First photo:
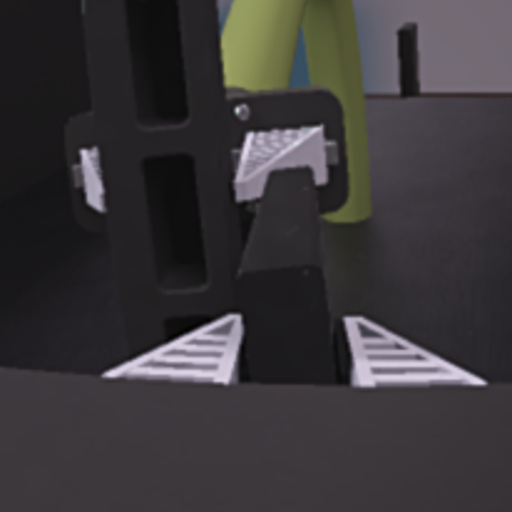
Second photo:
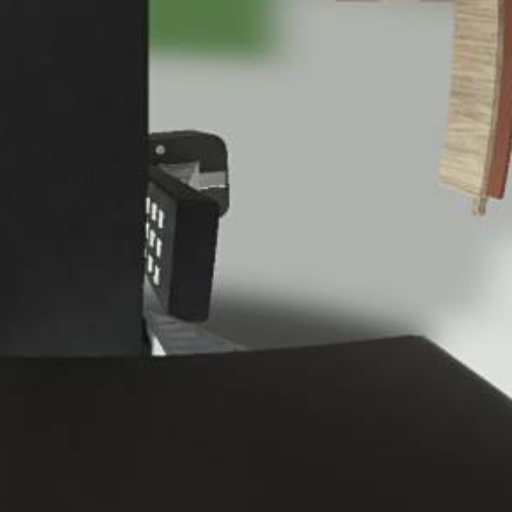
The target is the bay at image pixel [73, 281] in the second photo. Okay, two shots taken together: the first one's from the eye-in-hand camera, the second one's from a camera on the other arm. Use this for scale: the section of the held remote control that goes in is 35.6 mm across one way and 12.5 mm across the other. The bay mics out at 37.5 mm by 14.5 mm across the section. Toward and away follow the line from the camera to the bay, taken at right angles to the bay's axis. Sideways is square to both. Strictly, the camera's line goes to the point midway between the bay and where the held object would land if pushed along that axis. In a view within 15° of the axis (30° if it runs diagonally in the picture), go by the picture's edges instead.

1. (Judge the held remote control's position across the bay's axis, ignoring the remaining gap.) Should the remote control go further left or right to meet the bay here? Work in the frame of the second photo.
left
